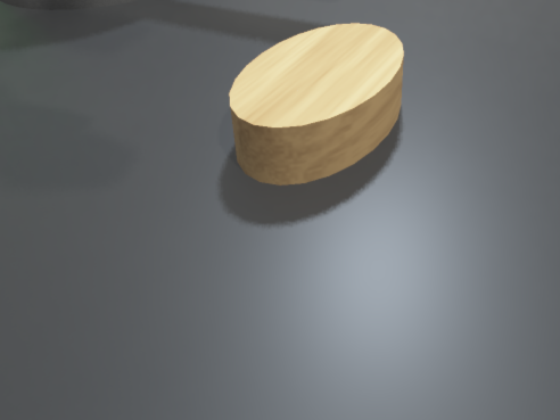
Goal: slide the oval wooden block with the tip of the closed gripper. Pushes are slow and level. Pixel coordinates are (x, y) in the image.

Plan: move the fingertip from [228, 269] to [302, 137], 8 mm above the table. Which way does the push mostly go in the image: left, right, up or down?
up

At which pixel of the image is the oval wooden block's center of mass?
[323, 92]

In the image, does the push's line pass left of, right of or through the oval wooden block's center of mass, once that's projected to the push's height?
Through it

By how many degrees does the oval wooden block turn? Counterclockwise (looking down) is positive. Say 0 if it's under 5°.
0
